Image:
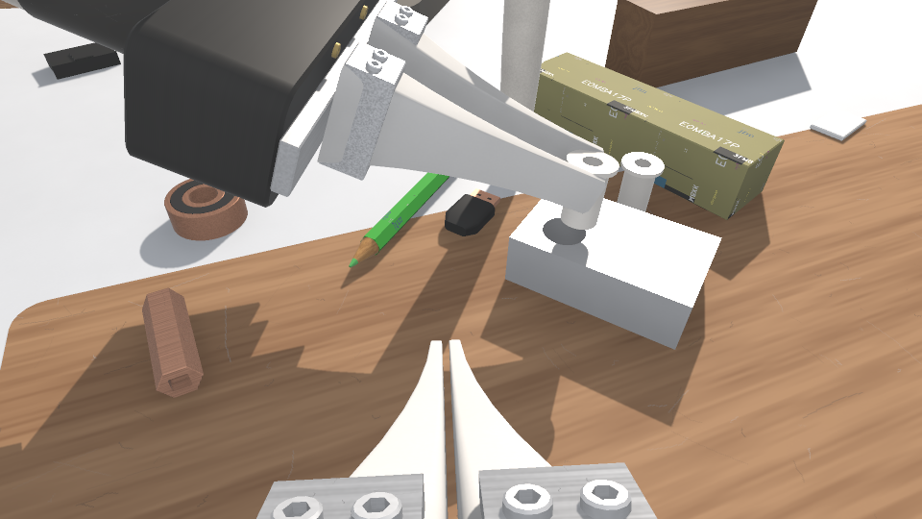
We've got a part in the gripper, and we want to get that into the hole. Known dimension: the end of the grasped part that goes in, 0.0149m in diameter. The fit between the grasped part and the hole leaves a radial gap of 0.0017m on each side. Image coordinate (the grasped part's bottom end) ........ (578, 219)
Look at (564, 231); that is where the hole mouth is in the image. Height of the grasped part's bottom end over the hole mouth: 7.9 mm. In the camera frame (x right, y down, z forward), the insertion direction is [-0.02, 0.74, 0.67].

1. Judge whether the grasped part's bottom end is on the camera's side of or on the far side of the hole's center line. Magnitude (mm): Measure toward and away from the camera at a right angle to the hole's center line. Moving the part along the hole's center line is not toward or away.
camera's side, 1.0 mm
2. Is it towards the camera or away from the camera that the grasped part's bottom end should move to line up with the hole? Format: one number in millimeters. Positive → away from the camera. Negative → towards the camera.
1.0
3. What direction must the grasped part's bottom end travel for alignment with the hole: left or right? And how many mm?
left, 4.9 mm
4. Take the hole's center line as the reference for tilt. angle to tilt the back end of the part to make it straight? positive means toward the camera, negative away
+6°
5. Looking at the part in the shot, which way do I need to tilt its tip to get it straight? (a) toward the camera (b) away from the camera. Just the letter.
b
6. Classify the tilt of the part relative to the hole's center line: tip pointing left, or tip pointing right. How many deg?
left, 2°
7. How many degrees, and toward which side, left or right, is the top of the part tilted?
2 degrees, right
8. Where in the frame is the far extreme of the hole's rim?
(566, 218)
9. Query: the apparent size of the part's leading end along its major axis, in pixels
37 px
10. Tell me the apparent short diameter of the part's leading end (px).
19 px
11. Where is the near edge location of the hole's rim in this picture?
(561, 244)
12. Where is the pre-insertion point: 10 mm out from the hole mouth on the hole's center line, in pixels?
(567, 212)
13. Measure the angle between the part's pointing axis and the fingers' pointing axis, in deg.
73°
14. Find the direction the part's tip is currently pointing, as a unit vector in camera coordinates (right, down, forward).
[-0.08, 0.80, 0.59]
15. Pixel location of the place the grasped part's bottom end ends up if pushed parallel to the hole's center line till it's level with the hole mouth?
(575, 234)
